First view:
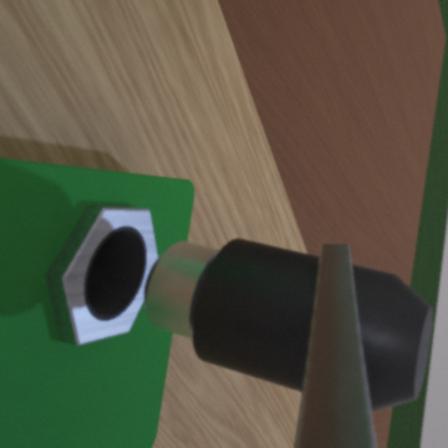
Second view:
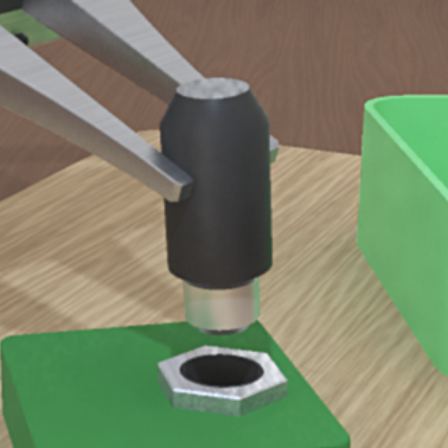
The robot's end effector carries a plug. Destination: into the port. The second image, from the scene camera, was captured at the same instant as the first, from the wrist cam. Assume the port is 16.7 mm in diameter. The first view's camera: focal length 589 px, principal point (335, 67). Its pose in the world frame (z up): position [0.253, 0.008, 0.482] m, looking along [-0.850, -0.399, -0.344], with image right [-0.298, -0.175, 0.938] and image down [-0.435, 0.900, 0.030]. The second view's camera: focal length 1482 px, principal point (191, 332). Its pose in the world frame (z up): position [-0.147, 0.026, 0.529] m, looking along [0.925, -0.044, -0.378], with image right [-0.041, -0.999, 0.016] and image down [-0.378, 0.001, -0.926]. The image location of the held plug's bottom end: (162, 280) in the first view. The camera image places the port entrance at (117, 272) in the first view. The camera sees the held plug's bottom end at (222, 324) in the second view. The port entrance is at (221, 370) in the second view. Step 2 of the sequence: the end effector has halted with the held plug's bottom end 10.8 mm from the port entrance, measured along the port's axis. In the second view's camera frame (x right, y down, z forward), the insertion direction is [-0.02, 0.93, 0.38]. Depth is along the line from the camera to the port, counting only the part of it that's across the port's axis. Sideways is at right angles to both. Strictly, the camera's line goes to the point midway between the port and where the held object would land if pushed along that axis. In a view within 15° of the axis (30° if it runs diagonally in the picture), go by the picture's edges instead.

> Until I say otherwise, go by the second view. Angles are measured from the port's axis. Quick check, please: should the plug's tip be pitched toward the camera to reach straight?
Yes
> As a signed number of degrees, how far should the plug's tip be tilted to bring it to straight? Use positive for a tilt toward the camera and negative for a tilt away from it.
+3°
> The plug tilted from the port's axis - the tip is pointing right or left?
right
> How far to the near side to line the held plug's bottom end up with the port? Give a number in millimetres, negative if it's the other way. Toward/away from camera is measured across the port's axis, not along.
0.1
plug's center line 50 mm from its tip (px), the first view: (412, 348)
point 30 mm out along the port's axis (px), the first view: (249, 296)
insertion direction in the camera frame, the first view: [-0.94, -0.03, 0.34]
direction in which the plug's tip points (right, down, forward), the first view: [-0.94, -0.11, 0.32]
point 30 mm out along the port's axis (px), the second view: (225, 238)
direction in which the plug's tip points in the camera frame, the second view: [0.05, 0.90, 0.43]
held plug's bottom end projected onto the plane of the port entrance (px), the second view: (221, 370)
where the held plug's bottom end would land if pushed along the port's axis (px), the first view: (117, 272)
